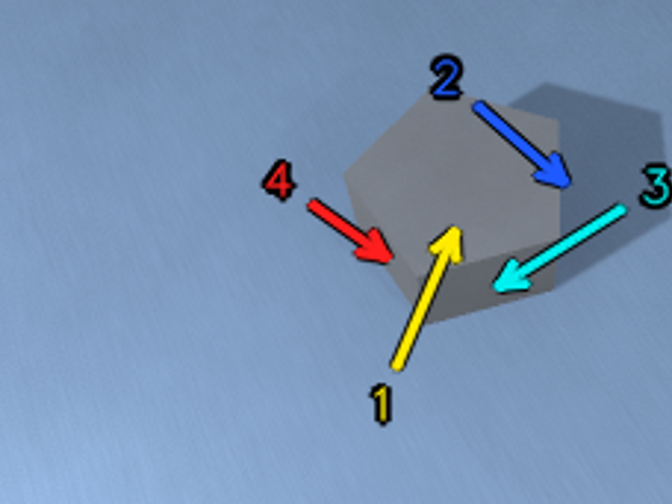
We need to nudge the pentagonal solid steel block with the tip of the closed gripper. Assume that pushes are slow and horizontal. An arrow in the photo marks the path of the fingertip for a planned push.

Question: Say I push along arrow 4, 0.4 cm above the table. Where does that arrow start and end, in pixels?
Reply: From (313, 205) to (385, 256)

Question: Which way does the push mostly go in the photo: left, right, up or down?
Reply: right

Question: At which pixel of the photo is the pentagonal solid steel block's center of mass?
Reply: (463, 204)

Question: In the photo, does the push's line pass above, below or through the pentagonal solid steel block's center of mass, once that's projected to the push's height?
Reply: Below it

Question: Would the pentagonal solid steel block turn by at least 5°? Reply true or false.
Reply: true
